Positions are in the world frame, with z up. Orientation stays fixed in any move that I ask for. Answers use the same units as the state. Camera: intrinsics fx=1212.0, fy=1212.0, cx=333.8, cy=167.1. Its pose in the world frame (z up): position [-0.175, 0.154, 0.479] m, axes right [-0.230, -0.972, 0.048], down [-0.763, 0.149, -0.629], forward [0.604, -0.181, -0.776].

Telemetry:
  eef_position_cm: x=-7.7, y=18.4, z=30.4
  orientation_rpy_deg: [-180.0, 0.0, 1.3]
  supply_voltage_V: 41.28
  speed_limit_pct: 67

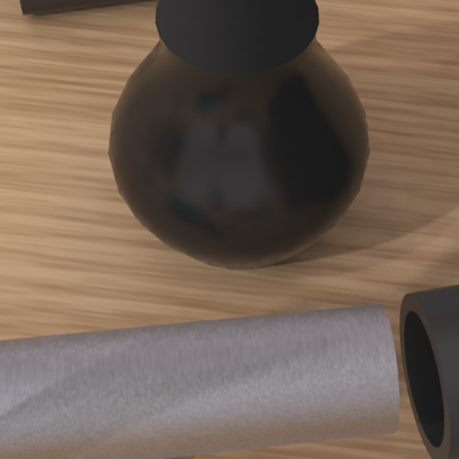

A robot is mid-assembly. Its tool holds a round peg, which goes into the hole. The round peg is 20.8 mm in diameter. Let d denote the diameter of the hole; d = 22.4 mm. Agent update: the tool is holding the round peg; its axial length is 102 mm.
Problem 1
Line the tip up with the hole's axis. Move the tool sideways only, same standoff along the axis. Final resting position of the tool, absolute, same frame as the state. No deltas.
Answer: x=-7.9, y=18.4, z=30.2
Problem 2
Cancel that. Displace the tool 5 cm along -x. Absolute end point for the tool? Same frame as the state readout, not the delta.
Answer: x=-12.7, y=18.4, z=30.4
